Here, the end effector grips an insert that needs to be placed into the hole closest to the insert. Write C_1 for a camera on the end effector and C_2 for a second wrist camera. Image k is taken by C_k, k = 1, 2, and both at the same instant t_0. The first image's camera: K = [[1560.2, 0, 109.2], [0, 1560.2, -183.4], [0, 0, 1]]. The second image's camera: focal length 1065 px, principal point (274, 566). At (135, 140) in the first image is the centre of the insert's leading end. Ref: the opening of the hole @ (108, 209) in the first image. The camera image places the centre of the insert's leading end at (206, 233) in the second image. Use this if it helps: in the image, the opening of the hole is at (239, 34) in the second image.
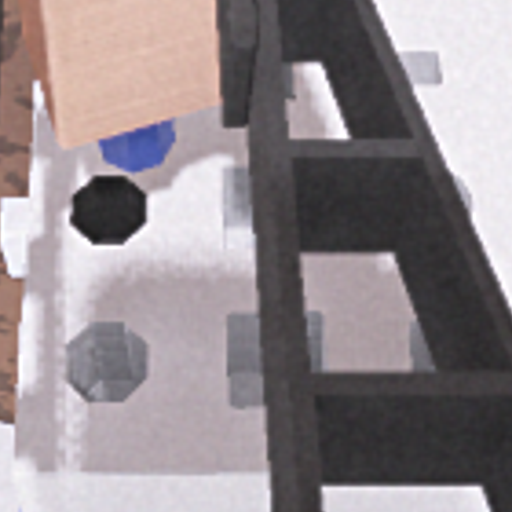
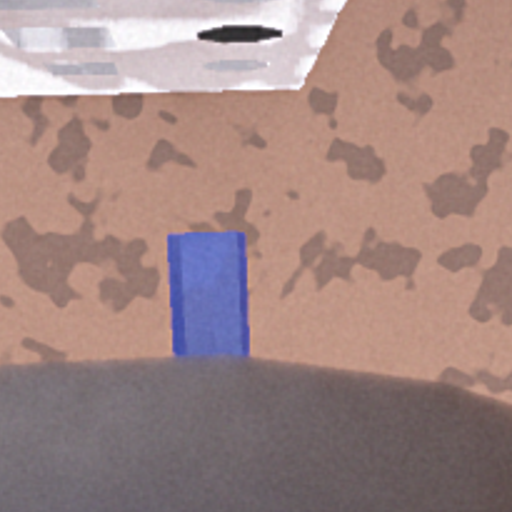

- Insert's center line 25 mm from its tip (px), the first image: (121, 18)
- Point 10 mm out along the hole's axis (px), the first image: (103, 170)
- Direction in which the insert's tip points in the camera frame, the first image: [0.08, 0.70, 0.71]
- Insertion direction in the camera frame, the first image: [0.08, 0.70, 0.71]
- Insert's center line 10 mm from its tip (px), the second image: (210, 316)
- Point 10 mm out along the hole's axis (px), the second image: (242, 122)
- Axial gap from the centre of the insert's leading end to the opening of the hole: 23.0 mm
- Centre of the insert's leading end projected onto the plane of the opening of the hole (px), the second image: (196, 28)
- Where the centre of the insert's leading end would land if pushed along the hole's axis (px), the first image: (146, 234)

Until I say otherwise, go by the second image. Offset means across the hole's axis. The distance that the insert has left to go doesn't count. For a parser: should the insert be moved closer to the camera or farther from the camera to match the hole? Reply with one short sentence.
It should be moved farther from the camera.

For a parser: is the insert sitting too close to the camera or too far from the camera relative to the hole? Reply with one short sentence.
It is too close to the camera.

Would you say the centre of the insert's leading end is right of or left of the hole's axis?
Left

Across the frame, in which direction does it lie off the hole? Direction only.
left
